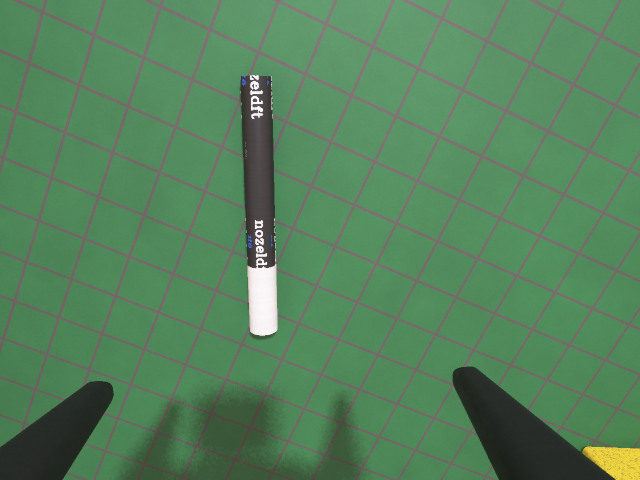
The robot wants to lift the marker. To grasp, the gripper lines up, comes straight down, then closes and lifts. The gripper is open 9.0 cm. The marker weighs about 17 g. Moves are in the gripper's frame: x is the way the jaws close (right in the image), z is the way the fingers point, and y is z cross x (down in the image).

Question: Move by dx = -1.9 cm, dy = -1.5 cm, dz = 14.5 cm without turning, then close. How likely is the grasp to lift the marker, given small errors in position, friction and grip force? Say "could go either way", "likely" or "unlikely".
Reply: could go either way

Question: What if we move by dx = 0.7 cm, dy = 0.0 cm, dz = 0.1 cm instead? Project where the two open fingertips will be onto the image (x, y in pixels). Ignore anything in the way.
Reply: (139, 387) and (475, 373)
